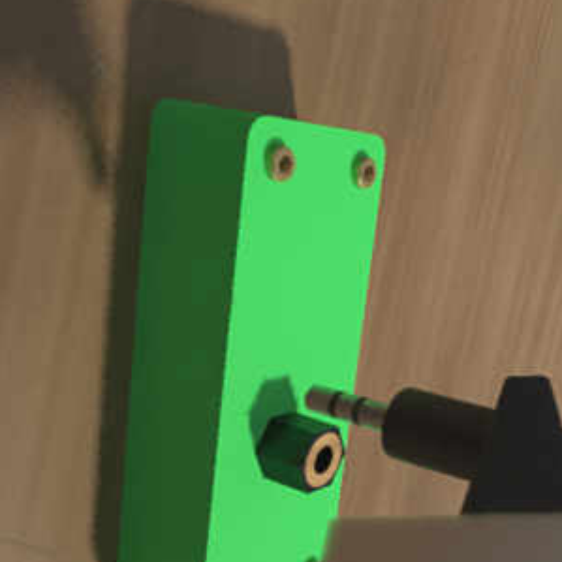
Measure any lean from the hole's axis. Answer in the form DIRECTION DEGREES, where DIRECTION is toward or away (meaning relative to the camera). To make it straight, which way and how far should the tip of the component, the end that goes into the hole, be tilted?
toward 2
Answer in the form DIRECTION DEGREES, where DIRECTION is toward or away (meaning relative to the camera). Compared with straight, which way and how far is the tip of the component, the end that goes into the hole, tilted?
away 2
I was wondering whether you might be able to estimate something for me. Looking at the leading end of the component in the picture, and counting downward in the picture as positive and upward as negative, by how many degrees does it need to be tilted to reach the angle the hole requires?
-2°
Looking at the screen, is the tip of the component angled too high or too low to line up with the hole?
Too low
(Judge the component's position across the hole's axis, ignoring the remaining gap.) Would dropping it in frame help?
Yes
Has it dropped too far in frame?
No
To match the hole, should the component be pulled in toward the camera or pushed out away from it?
Pushed out
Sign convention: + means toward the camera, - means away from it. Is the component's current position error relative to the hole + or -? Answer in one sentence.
The error is +.
